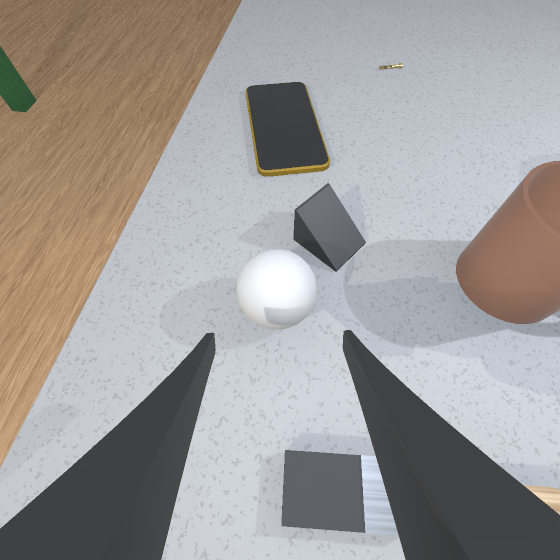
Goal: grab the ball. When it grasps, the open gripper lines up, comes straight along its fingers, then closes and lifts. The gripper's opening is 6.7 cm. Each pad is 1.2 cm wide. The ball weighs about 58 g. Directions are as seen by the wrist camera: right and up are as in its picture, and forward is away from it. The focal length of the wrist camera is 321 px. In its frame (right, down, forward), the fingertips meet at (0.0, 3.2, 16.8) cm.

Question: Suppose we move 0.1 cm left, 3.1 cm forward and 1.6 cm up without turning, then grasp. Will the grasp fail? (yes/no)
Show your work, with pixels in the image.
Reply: Open fingertips: (223, 305) and (331, 303)
Their height above the table: 5.0 cm
Way in: clear.
Between the pads: nothing. They close 0.3 cm short of it.
Answer: yes
